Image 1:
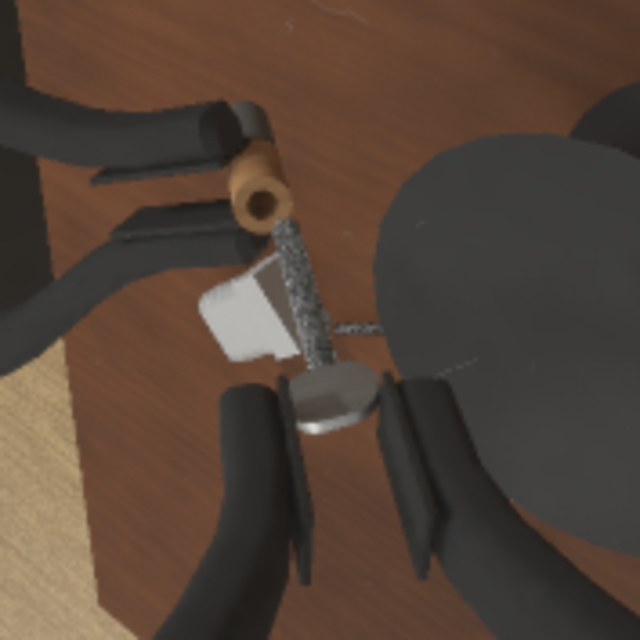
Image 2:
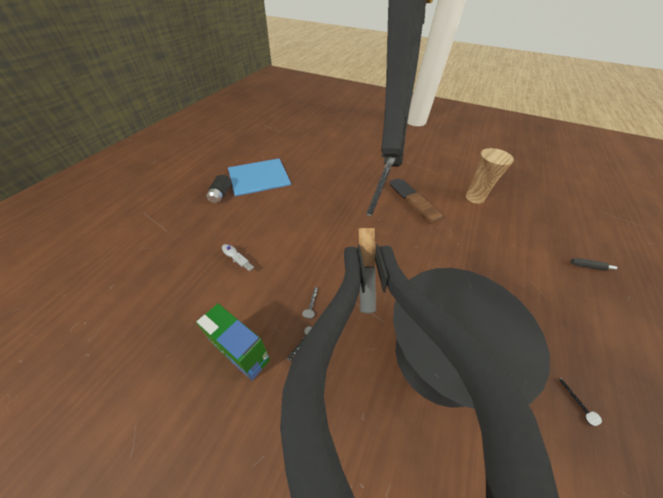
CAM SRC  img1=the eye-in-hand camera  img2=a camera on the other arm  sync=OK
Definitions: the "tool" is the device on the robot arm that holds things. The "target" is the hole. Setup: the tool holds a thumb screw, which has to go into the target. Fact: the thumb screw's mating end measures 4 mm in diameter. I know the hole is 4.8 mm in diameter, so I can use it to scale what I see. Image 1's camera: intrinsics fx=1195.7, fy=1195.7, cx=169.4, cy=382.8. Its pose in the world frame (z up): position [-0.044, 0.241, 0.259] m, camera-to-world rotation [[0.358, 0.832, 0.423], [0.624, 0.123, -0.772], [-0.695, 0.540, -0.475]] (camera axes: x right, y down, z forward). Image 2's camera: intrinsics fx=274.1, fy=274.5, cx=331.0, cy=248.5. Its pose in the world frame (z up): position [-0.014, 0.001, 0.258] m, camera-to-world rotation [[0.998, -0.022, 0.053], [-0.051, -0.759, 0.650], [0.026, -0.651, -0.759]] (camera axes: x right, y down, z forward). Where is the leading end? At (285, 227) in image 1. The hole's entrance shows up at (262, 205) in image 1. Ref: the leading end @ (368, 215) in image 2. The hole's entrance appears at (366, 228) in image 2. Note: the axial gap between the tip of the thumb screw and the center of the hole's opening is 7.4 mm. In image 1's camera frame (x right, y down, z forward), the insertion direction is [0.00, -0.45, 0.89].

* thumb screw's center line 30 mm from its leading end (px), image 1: (327, 382)
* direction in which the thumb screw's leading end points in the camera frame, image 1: [-0.12, -0.75, 0.65]
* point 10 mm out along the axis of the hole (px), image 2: (366, 210)
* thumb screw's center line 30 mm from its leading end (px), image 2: (388, 165)
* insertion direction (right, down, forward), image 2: [0.02, 1.00, 0.02]
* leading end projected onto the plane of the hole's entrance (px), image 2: (369, 228)
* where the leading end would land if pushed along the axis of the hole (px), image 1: (281, 210)
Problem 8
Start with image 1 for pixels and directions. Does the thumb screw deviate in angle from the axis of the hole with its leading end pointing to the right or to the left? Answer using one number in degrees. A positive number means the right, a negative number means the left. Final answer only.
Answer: -1
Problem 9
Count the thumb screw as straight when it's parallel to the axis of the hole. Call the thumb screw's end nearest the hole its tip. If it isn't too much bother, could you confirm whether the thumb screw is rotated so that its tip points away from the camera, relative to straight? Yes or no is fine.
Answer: No
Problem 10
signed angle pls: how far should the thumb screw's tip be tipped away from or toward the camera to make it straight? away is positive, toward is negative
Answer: +23°
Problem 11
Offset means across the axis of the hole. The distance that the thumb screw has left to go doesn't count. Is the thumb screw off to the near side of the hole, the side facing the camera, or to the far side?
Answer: far
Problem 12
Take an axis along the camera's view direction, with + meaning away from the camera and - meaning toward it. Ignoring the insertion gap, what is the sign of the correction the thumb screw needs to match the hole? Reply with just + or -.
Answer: -
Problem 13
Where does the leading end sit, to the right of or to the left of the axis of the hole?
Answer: right
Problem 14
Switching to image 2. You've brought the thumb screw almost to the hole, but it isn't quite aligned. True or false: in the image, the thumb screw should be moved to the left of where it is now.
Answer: True
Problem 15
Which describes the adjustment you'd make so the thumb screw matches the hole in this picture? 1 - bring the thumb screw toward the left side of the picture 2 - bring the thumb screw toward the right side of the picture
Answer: 1
